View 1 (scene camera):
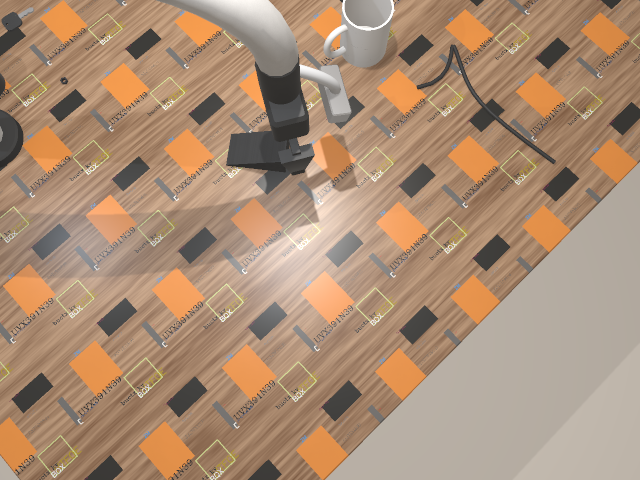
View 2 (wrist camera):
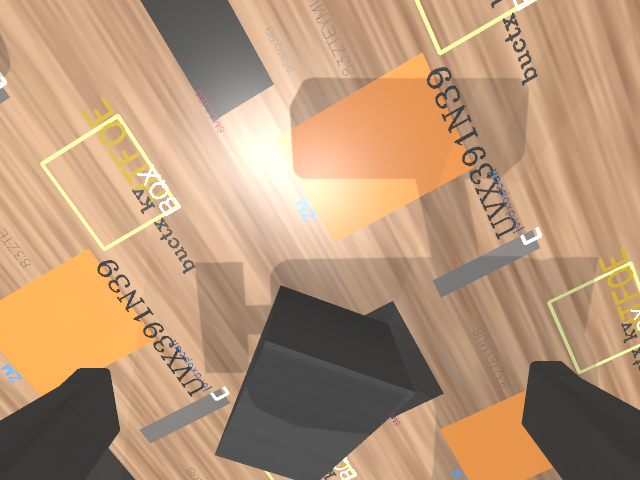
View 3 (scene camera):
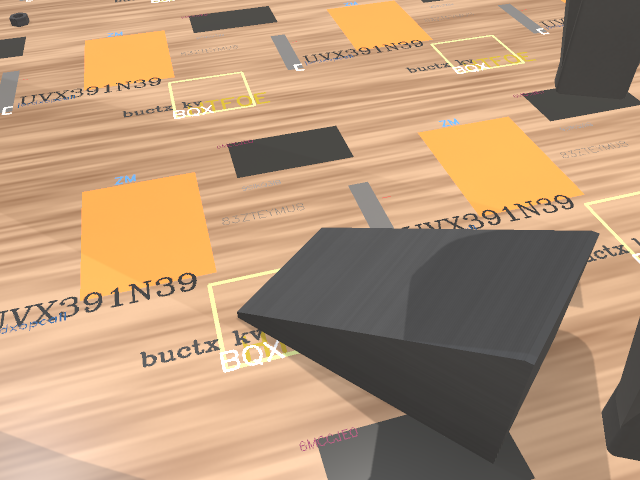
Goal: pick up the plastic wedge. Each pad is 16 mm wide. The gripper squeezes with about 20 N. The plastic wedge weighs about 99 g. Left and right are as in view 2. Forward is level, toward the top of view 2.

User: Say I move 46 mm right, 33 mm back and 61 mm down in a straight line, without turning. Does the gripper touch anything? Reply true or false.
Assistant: true
